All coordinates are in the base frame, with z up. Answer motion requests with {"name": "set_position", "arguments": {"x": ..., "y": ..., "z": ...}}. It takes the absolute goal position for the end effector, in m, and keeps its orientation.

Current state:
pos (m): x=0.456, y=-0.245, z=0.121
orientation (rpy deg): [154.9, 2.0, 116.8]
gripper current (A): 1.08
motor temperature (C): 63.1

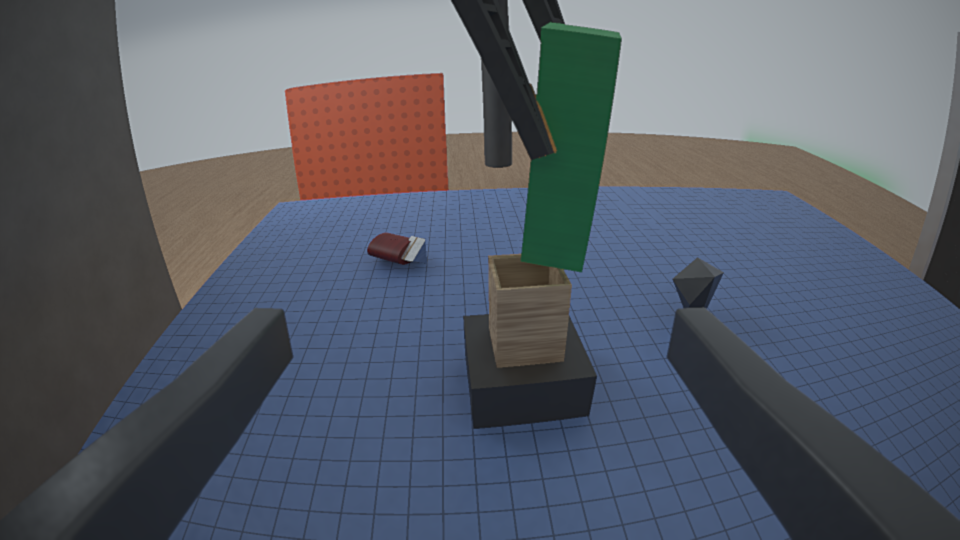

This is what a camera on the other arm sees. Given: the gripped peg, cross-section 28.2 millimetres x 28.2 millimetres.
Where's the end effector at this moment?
x=0.456, y=-0.245, z=0.121
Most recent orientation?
[154.9, 2.0, 116.8]
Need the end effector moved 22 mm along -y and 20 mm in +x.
{"name": "set_position", "arguments": {"x": 0.476, "y": -0.267, "z": 0.121}}
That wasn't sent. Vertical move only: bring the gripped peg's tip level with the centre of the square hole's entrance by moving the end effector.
{"name": "set_position", "arguments": {"x": 0.456, "y": -0.245, "z": 0.112}}
